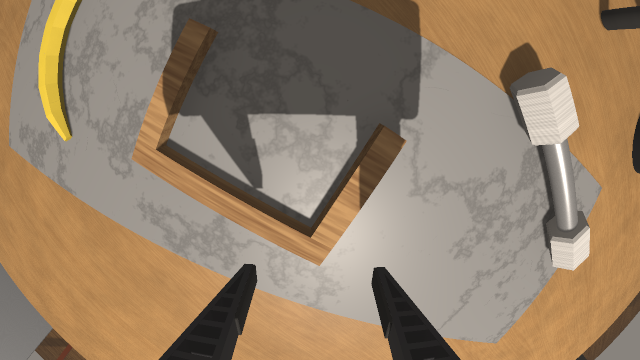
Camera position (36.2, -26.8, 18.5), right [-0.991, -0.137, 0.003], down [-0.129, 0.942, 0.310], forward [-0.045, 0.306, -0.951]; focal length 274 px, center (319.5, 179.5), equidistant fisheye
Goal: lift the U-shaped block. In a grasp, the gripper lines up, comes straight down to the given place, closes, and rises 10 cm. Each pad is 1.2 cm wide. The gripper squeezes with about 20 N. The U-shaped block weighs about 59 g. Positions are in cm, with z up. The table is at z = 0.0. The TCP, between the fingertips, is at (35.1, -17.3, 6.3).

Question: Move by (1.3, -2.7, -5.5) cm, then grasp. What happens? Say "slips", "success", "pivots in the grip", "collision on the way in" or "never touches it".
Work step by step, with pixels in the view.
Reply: Open fingertips: (255, 190) and (348, 193)
Their height above the table: 0.8 cm
Way in: a finger hits the U-shaped block at (351, 189).
Answer: collision on the way in

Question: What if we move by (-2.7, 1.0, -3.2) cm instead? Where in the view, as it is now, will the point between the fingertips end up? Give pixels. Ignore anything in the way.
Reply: (353, 262)

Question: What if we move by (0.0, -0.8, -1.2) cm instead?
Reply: (316, 252)
